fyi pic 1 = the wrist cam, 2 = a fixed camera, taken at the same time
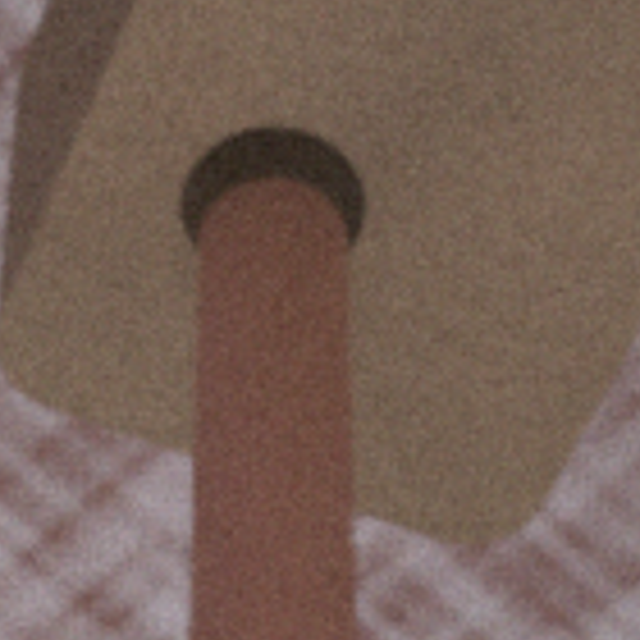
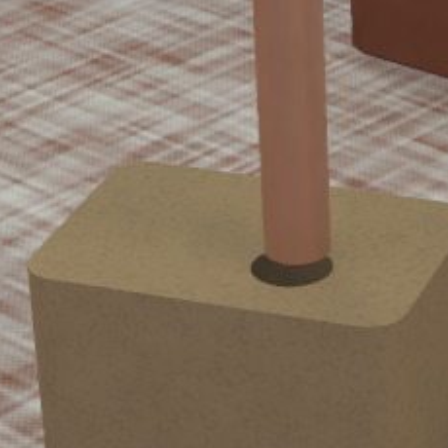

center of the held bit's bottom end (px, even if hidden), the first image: (273, 235)
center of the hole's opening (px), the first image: (273, 207)
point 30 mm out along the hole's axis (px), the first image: (273, 602)
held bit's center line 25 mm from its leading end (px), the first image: (273, 561)
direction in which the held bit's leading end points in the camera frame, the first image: [0.00, -0.66, 0.76]
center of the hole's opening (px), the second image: (291, 266)
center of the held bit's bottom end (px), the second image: (297, 254)
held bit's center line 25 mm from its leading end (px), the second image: (288, 25)
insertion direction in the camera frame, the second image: [0.02, 0.86, 0.51]
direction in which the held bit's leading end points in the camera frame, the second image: [0.02, 0.86, 0.51]
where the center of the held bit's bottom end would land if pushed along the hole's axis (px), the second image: (298, 266)
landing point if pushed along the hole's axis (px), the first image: (273, 219)
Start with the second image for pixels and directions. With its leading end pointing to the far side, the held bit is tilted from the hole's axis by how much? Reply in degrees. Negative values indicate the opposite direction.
0
